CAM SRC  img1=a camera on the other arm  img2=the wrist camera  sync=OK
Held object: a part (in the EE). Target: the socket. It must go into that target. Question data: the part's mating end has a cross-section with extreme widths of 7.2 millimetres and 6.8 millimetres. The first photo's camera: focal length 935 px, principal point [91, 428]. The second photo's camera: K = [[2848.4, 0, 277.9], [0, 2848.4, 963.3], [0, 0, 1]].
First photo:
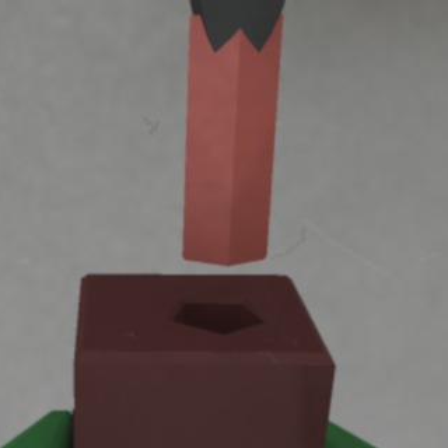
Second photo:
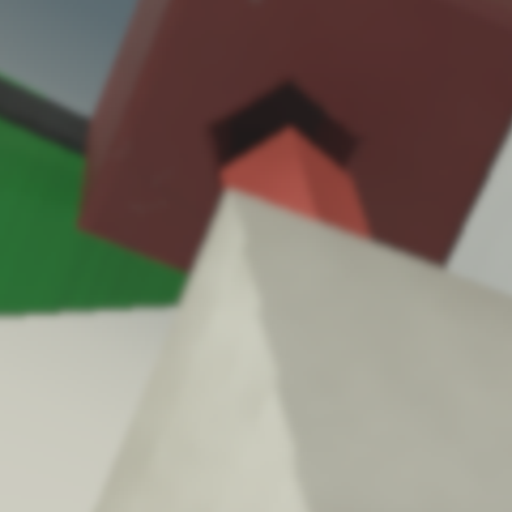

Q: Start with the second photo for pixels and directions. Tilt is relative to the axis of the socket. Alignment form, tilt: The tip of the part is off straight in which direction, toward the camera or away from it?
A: The tip is off straight by 2° toward the camera.
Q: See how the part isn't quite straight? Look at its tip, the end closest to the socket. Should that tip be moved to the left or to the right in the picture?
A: Right
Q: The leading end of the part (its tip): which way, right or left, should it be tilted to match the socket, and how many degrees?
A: Right, 5°
